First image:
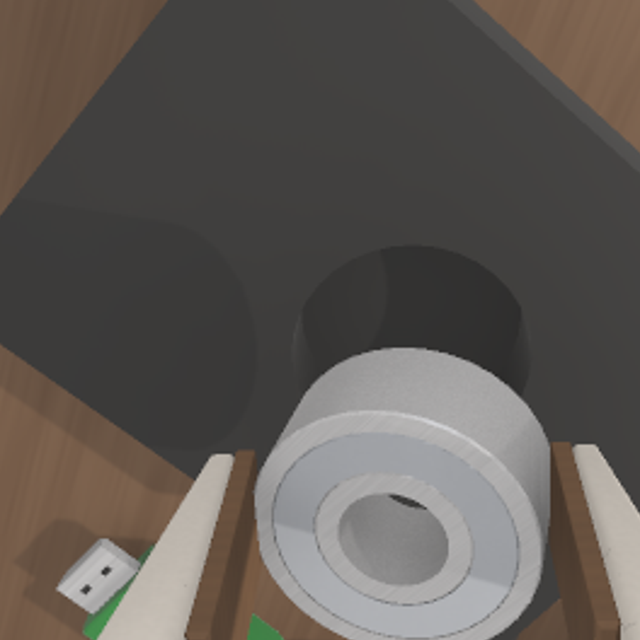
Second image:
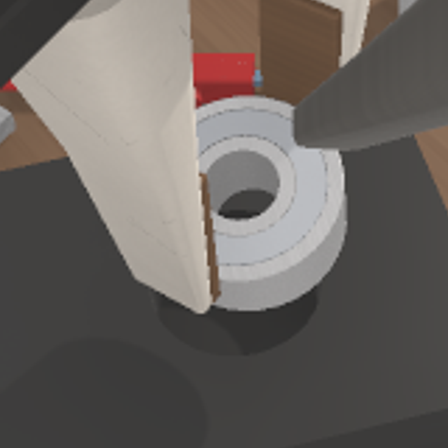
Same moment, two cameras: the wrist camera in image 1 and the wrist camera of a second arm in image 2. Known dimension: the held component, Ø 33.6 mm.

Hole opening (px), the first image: (411, 357)
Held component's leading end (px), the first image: (418, 466)
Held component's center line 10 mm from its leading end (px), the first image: (401, 516)
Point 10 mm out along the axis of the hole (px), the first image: (412, 390)
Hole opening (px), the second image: (235, 280)
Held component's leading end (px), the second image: (251, 221)
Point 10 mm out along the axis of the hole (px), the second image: (232, 251)
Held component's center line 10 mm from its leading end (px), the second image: (244, 196)
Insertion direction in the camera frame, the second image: [0.06, 0.51, 0.86]
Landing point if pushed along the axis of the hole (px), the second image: (255, 287)
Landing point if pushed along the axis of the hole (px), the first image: (416, 383)
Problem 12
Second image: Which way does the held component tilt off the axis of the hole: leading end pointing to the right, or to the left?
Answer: Right
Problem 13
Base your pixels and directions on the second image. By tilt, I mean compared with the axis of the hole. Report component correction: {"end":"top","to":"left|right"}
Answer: {"end":"top","to":"right"}
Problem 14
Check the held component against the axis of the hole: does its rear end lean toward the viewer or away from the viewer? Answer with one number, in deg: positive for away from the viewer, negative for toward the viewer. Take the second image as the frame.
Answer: -11.2
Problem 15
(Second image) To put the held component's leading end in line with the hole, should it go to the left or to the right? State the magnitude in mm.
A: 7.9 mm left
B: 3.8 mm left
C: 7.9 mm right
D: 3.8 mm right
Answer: B
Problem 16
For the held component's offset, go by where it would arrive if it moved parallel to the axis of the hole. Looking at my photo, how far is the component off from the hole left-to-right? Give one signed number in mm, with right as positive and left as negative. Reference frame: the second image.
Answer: +3.8 mm
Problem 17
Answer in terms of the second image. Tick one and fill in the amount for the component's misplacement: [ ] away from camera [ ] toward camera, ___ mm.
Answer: Toward camera, 2.1 mm
